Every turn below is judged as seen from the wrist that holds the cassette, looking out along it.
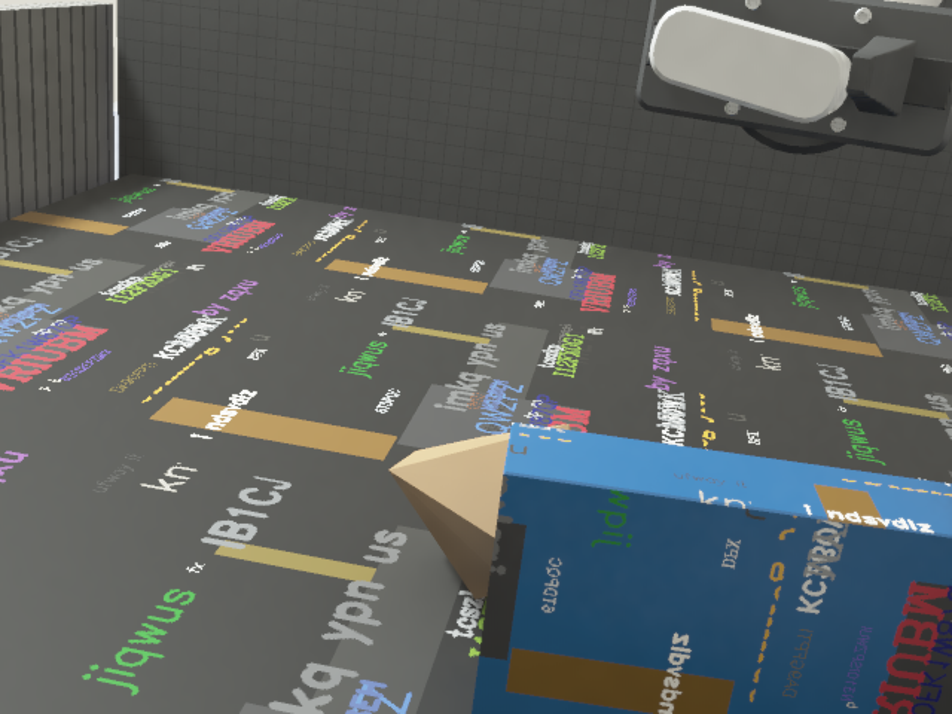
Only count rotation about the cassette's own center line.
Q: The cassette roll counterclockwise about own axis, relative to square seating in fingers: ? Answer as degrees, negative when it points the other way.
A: +7.7
